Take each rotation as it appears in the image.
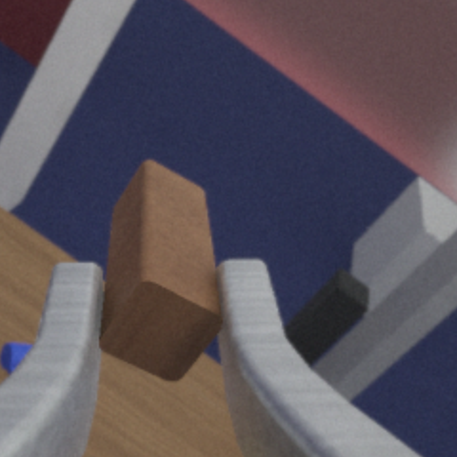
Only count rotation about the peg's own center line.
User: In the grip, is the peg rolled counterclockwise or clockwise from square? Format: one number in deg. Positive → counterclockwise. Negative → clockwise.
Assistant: -32

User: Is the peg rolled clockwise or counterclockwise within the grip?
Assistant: clockwise
